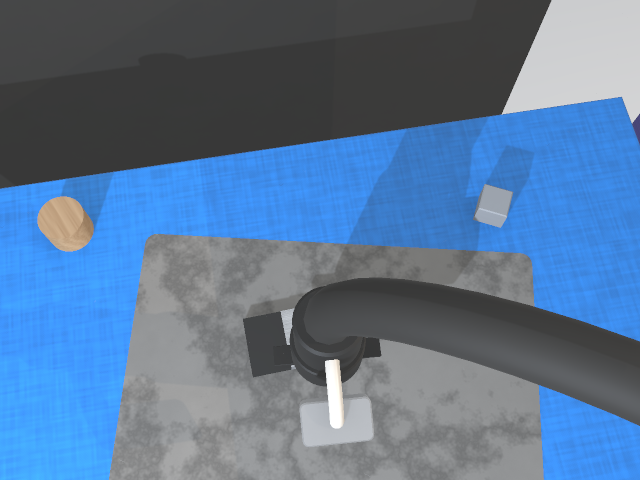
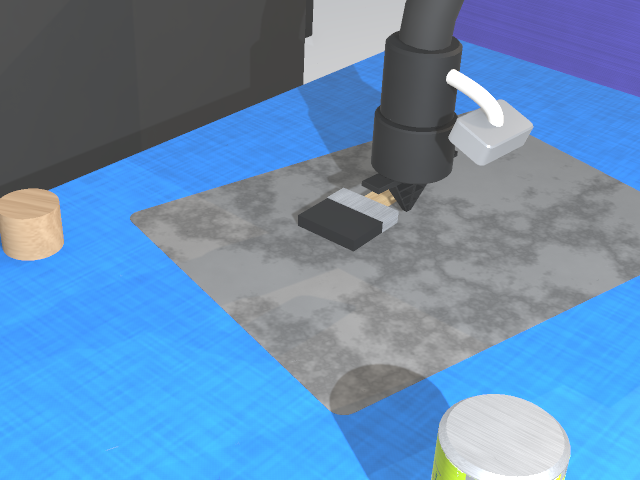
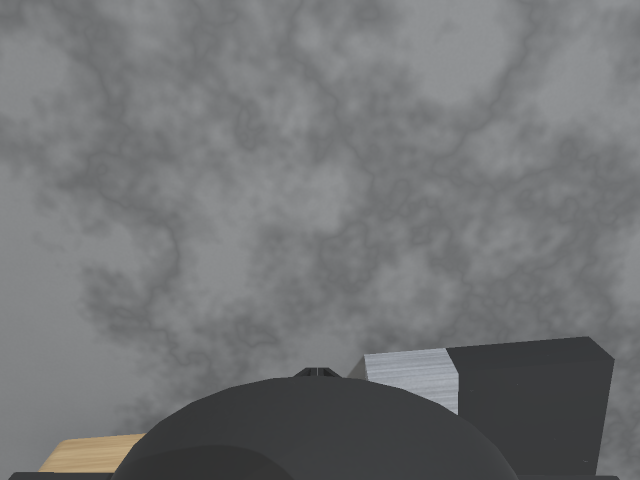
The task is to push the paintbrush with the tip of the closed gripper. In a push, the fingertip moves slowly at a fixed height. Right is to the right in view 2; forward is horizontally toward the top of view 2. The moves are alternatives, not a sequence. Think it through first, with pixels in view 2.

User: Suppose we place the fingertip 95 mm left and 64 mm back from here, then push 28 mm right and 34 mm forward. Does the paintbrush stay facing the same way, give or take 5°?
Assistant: Center of mass: (367, 206)
Path: (309, 241) to (339, 223)
The line of the push goes through the center of mass.
That leaves almost no lever to turn it.
Answer: Yes

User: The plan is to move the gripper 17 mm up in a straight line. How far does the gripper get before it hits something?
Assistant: Path of the gripper's tip: (406, 209) to (408, 194)
Height above the table: 8 mm to 25 mm
Nothing is in the way.
Answer: All the way

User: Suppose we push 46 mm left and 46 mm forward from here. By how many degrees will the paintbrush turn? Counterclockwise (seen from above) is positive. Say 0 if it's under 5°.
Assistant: Center of mass: (367, 206)
Path: (406, 209) to (358, 185)
Looking along the push, its line passes 23 mm right of the center of mass.
Pushing on the right turns it counterclockwise.
Answer: 31

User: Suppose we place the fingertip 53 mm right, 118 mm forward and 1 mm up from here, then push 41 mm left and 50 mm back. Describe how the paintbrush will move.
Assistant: Center of mass: (367, 206)
Path: (447, 155) to (413, 176)
The line of the push goes through the center of mass.
That leaves almost no lever to turn it.
Answer: It slides along with almost no turn.

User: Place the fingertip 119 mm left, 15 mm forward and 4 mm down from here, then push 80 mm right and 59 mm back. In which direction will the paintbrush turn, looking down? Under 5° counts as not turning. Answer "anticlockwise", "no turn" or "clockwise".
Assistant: Center of mass: (367, 206)
Path: (285, 201) to (368, 235)
Looking along the push, its line passes 41 mm right of the center of mass.
Pushing on the right turns it counterclockwise.
Answer: anticlockwise
